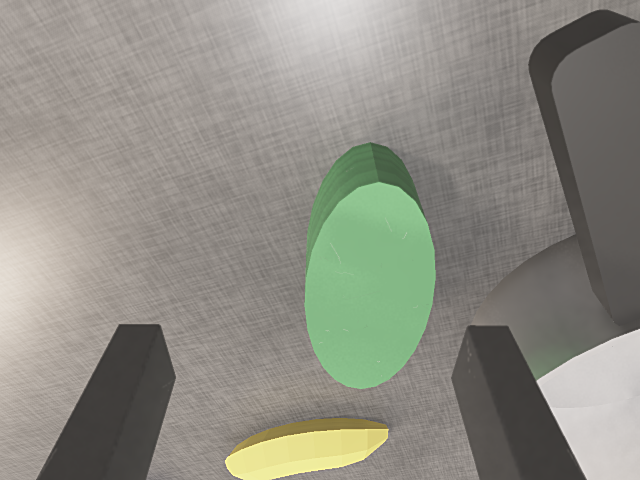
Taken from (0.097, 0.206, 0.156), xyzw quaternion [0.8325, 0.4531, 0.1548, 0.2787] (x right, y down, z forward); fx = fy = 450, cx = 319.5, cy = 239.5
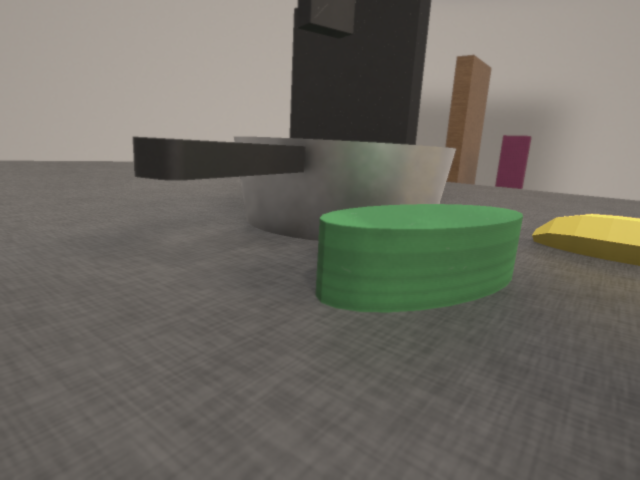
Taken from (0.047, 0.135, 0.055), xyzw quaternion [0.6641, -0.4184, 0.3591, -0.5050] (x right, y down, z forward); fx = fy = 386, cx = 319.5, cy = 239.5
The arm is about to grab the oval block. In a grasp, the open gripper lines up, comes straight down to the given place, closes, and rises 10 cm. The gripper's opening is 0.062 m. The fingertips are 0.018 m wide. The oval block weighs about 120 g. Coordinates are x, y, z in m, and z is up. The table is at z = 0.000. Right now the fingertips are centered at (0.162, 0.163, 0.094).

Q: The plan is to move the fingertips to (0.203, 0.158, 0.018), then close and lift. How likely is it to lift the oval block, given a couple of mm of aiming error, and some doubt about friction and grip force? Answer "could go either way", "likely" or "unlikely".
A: likely

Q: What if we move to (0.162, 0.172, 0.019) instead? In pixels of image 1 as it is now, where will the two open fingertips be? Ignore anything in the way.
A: (246, 166) and (428, 168)

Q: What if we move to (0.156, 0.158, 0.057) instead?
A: (177, 239) and (401, 241)

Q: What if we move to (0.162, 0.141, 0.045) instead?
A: (158, 254) and (354, 255)
